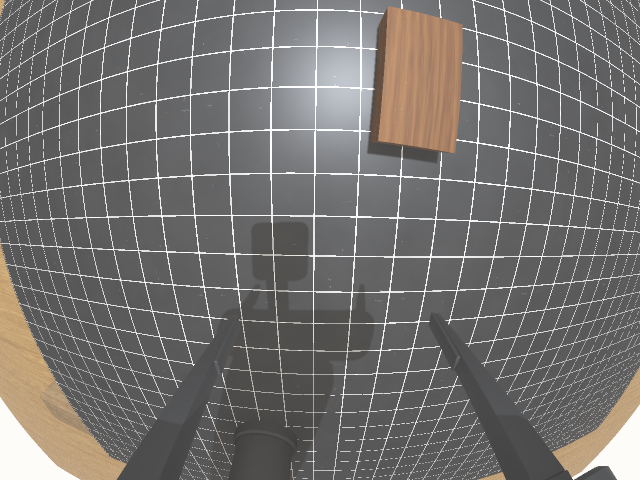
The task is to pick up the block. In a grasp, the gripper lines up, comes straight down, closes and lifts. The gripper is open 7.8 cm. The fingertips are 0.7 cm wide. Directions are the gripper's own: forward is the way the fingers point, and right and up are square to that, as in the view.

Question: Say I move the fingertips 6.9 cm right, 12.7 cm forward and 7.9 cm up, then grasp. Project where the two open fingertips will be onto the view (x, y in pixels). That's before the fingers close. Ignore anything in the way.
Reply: (368, 132) and (460, 138)

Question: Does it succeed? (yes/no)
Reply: yes
